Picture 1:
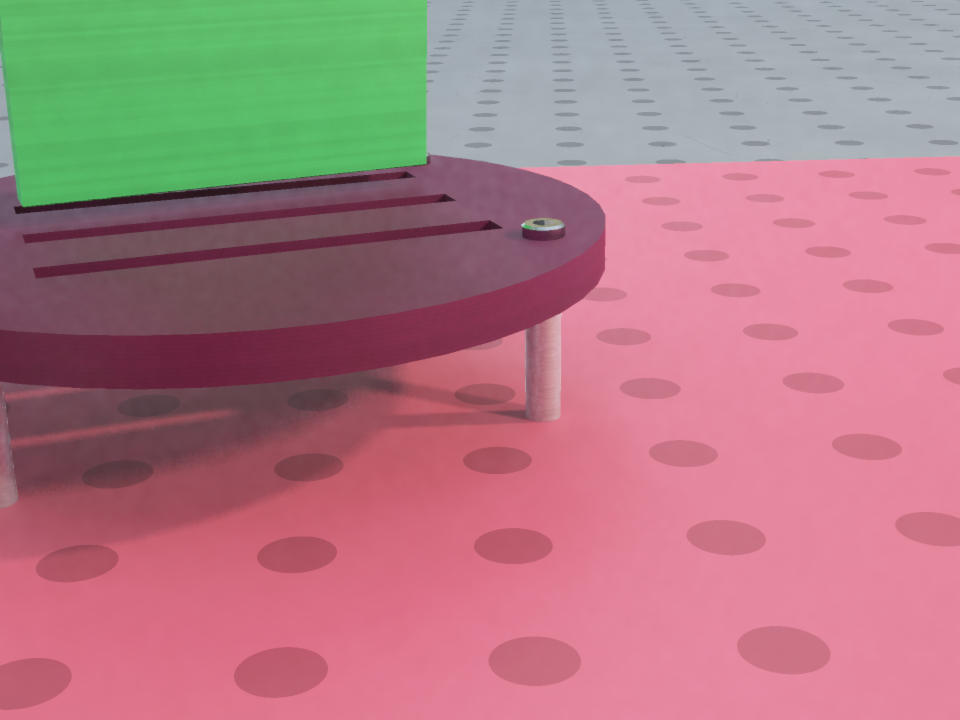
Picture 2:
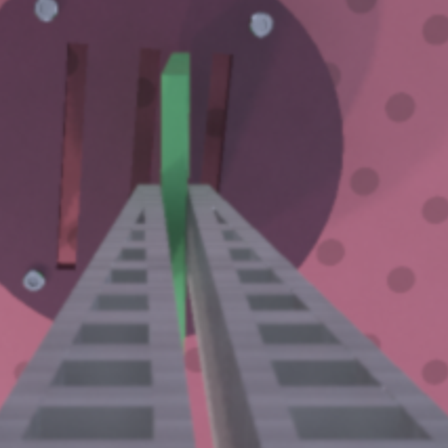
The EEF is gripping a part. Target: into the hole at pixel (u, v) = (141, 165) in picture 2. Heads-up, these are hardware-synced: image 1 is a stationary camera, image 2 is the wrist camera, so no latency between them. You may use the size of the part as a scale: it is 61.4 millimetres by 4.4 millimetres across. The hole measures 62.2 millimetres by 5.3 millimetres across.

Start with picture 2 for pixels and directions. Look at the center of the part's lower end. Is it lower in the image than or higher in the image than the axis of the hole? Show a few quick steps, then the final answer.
Leading end at [179, 170], hole at [141, 165]
Gap along the axis ≈ 3.3 mm
Pushed straight in, it lands at [178, 167]
Its miss has a component of 2.4 px down in the image
Scale that way ≈ 3.63 px/mm
Offset = 2.4 / 3.63 = 0.7 mm
Final answer: lower

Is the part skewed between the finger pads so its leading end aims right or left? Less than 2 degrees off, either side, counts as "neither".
right

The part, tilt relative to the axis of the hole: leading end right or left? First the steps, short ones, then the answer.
Leading end at [179, 170]
50 mm back along its center line: [175, 222]
If it were straight, that would be at [195, 222]
The difference has a component of 20.0 px left
At about 5.02 px/mm, that's 20.0 / 5.02 = 4.0 mm
Its tail end leans asin(4.0 / 50) = 5° that way, so its leading end points right
Final answer: right

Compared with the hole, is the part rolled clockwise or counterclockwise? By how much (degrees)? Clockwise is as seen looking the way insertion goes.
4 degrees counterclockwise
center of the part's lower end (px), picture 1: [232, 181]
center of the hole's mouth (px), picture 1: [248, 217]
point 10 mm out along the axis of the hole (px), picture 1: [243, 148]
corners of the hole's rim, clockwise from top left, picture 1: [22, 234], [444, 193], [456, 200], [24, 243]
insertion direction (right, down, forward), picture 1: [0.01, 0.94, 0.33]
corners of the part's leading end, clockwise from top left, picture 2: [172, 53], [189, 53], [186, 280], [169, 279]
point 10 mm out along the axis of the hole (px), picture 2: [142, 173]
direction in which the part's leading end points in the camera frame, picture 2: [0.08, -0.22, 0.97]
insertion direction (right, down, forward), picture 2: [0.00, -0.22, 0.97]
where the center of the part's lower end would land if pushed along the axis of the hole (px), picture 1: [233, 203]

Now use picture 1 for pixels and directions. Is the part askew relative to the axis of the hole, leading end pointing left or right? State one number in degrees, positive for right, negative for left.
-1
